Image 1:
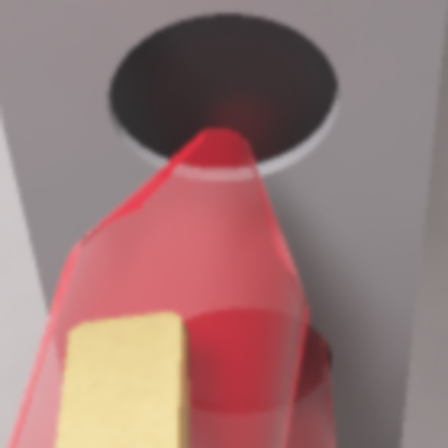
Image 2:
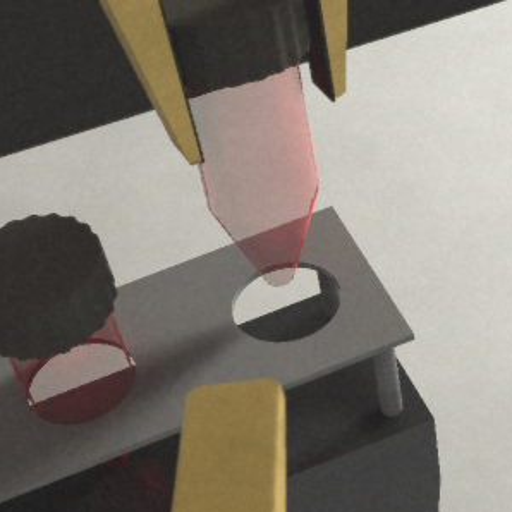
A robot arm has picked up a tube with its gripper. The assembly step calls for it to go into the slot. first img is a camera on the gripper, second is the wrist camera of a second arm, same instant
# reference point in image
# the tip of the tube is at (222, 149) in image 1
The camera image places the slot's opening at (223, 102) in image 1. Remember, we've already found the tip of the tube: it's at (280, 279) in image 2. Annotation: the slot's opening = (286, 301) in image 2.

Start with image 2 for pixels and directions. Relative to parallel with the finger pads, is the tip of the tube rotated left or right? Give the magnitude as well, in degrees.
Left, 5°

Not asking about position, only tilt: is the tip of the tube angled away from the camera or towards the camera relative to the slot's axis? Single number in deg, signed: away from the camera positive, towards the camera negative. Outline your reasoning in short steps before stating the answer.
If it were straight, the tube would be seen about 46° from end-on
It's seen about 58° from end-on
Its tail end leans 58 - 46 = 12° away from the camera, so its tip points towards the camera
Final answer: -12
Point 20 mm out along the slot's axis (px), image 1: (228, 247)
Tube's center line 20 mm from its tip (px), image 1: (186, 293)
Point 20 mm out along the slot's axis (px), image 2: (270, 234)
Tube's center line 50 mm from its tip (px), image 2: (235, 59)
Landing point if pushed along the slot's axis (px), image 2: (285, 300)
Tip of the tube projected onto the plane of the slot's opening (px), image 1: (221, 103)
